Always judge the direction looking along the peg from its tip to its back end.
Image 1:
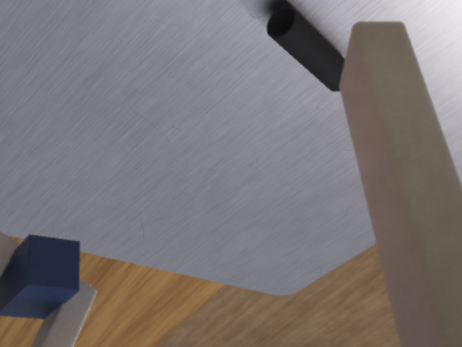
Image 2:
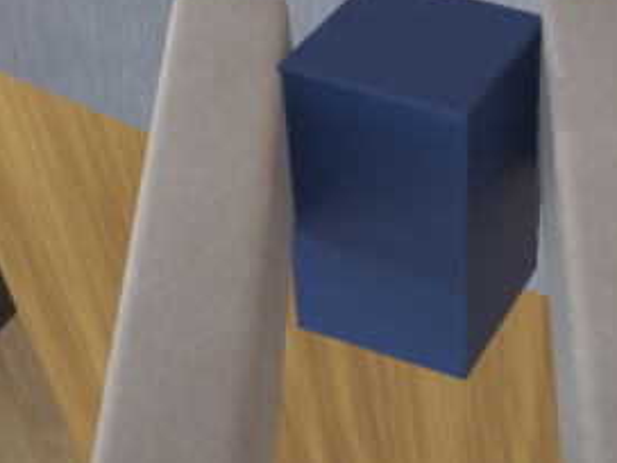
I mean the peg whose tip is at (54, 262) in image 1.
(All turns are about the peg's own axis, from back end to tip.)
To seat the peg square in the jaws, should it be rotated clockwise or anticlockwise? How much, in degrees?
clockwise, 26°
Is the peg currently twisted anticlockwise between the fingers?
yes
